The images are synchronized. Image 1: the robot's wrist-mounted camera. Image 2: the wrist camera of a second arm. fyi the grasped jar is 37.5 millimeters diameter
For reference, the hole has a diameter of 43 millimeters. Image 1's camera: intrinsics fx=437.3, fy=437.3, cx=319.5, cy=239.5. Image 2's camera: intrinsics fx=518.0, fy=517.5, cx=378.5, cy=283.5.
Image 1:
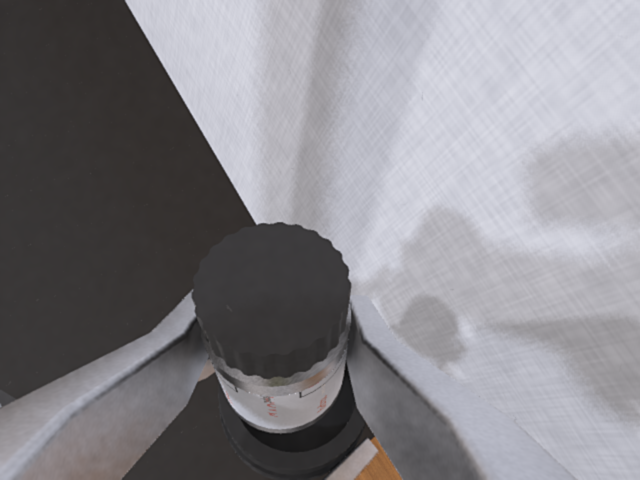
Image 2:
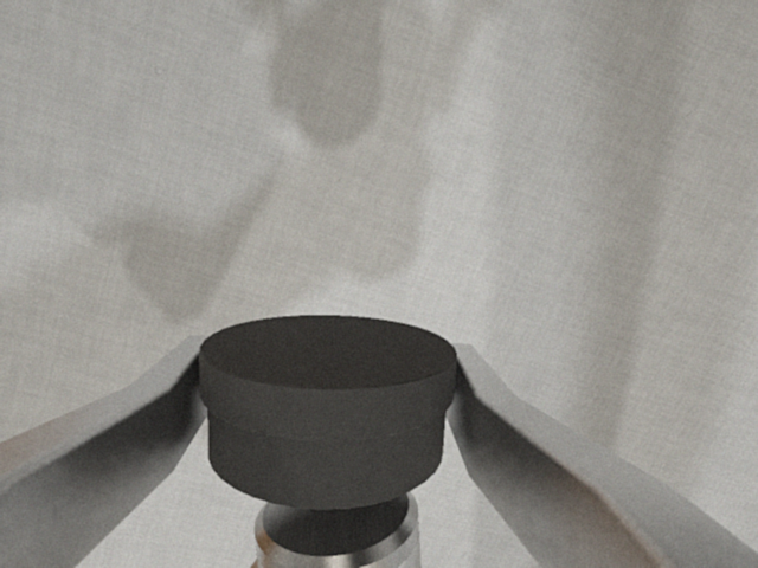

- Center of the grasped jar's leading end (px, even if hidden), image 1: x=283, y=372
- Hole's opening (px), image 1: x=296, y=384
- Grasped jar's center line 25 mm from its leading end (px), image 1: x=279, y=337
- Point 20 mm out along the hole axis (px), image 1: x=297, y=366
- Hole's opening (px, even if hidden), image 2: x=328, y=442
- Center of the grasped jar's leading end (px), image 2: x=336, y=505
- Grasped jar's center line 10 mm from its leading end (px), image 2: x=339, y=544
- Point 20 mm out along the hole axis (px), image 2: x=325, y=521
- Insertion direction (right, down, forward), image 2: [0.05, -0.99, -0.16]
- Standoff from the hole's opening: 13.7 mm
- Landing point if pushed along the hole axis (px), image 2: x=338, y=449
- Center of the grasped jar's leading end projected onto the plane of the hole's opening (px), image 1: x=283, y=384

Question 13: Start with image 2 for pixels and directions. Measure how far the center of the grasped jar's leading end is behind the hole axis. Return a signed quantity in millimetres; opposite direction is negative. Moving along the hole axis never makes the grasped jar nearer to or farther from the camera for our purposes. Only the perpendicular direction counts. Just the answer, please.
-3.4

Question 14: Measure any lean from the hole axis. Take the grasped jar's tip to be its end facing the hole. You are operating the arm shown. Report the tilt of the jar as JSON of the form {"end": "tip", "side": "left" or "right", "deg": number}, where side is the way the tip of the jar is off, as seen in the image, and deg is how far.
{"end": "tip", "side": "left", "deg": 6.1}

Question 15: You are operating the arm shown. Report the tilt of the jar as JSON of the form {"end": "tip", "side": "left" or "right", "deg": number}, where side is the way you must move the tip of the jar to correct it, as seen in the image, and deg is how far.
{"end": "tip", "side": "right", "deg": 6.1}

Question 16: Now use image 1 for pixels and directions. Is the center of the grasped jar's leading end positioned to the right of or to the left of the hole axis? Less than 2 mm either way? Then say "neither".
Left

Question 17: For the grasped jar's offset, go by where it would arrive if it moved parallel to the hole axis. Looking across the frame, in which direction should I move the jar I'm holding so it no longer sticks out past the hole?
To the right.
